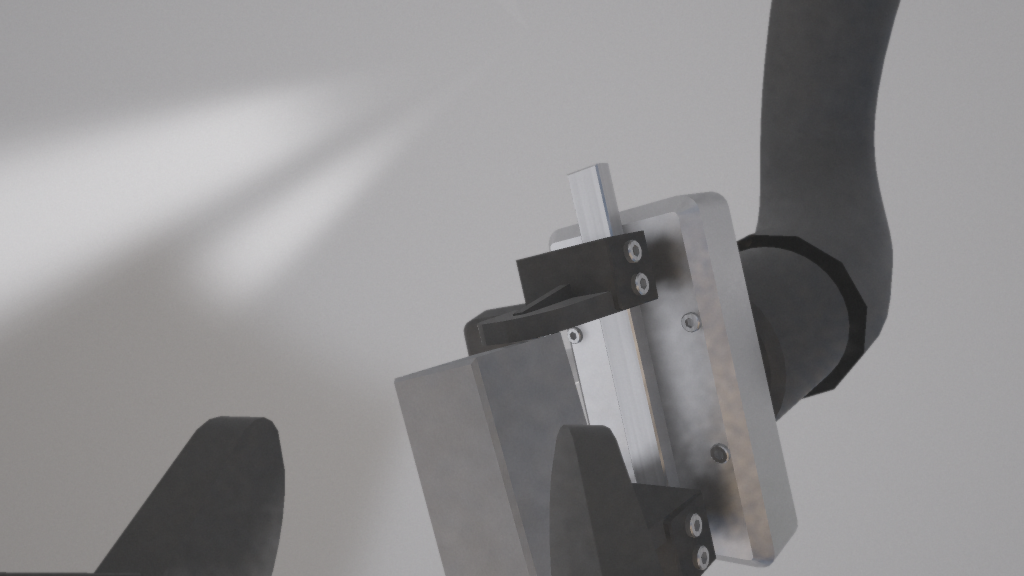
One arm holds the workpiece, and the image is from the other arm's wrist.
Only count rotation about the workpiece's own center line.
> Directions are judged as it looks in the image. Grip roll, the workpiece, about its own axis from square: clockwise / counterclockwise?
counterclockwise
